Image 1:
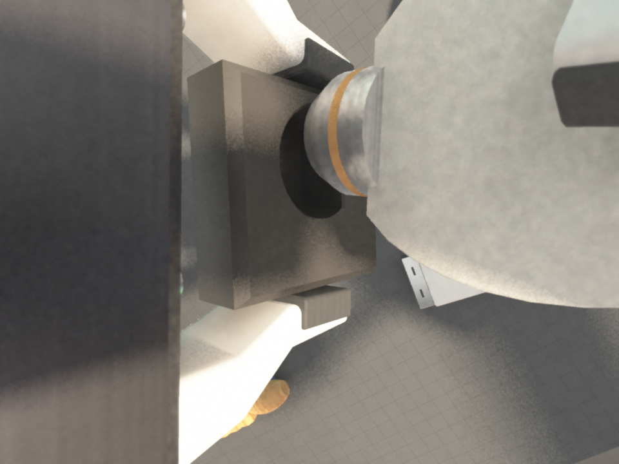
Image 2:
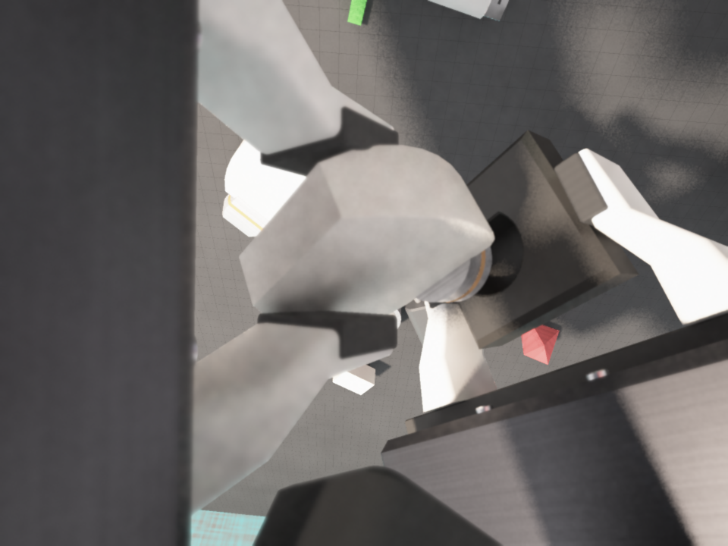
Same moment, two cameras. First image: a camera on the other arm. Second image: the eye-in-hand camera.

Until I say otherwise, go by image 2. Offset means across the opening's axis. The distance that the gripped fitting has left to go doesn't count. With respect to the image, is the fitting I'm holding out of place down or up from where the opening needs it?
down
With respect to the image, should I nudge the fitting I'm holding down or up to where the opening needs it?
up
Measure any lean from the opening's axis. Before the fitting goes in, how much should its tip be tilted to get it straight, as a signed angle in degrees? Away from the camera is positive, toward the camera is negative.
-5.6°
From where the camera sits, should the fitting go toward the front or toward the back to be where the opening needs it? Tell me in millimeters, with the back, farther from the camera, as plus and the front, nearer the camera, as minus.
-4.9 mm
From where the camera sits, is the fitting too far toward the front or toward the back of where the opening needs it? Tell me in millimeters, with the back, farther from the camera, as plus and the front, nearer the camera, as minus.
+4.9 mm
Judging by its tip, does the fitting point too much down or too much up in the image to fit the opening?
down
